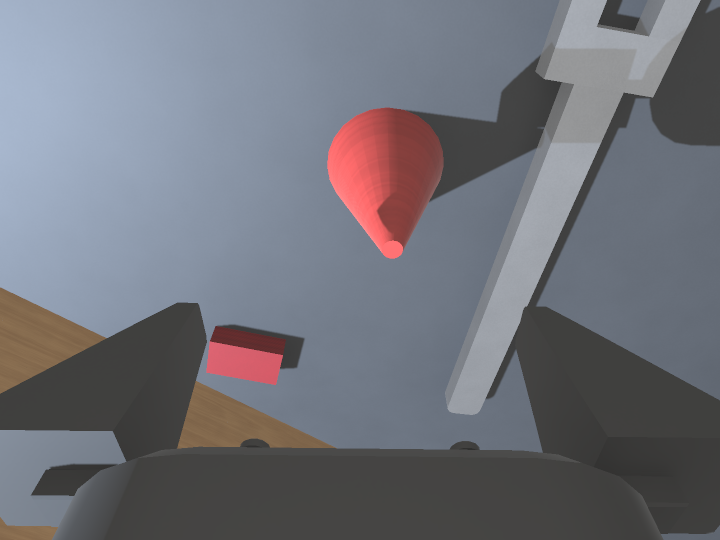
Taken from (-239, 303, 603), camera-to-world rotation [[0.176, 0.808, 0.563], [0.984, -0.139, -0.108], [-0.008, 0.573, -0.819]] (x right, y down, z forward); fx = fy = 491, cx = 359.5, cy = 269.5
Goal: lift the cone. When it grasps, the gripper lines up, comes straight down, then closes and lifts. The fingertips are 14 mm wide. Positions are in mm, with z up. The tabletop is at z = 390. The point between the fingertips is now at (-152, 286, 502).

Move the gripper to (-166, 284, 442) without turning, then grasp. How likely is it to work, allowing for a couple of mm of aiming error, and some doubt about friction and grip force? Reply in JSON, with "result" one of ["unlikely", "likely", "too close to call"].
{"result": "unlikely"}

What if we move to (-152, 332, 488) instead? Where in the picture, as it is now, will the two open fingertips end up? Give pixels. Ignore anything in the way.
(366, 267) and (667, 270)

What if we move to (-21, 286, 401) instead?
(328, 373) and (473, 375)

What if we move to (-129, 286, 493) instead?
(237, 354) and (510, 357)
